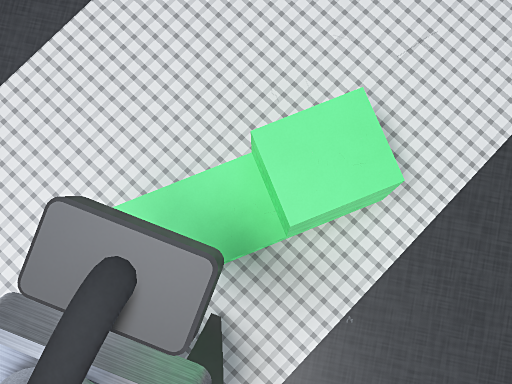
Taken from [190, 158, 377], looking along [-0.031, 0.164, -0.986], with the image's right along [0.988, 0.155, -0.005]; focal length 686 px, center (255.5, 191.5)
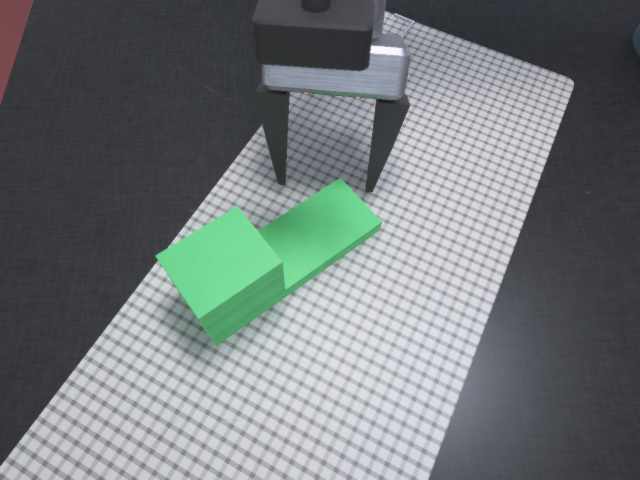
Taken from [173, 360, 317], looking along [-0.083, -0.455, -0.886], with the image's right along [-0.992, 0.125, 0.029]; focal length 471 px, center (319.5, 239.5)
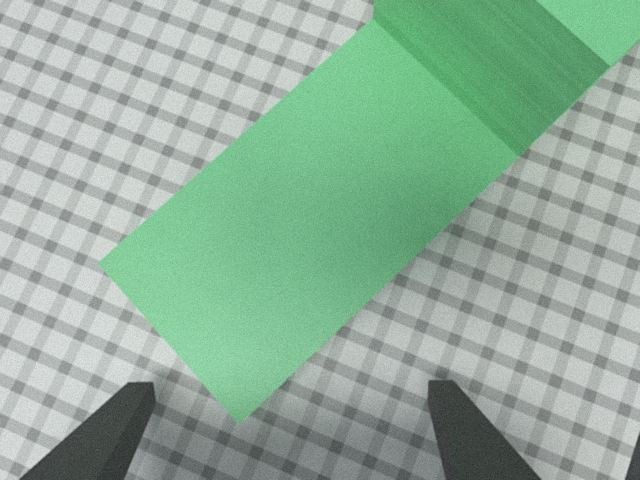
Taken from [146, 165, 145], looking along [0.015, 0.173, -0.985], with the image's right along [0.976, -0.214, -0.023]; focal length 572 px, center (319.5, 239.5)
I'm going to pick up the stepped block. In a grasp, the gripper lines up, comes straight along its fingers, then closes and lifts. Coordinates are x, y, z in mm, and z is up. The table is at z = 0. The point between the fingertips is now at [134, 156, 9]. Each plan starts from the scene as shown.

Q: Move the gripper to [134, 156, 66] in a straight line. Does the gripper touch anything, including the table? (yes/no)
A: no

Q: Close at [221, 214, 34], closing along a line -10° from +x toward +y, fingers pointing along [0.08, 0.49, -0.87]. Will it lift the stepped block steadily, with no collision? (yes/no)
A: no

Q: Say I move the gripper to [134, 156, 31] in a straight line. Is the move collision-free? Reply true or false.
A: true
